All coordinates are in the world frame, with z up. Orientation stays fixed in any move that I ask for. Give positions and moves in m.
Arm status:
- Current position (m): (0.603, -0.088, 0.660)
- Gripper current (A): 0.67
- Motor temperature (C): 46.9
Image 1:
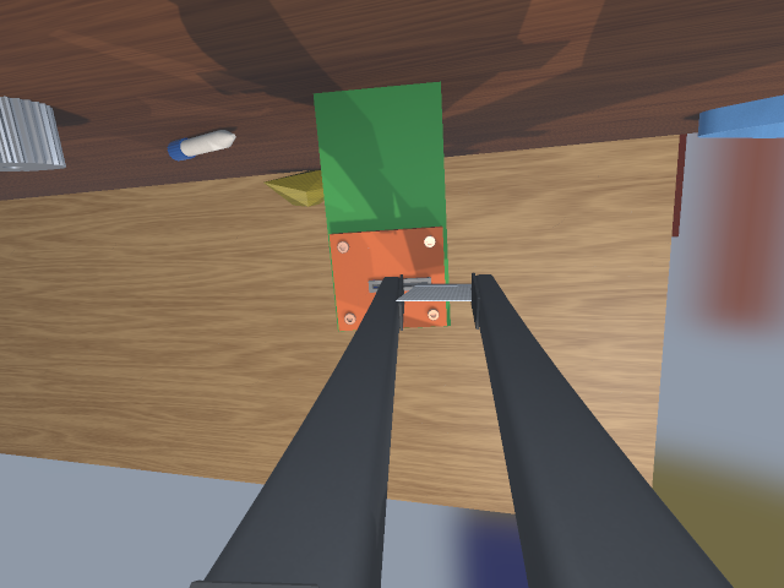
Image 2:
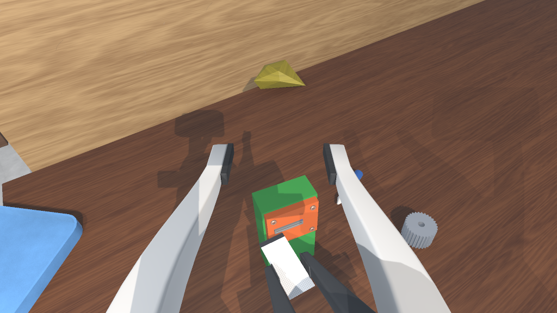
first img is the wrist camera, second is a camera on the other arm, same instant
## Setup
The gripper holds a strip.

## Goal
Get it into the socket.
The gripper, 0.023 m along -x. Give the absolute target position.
(0.580, -0.088, 0.660)
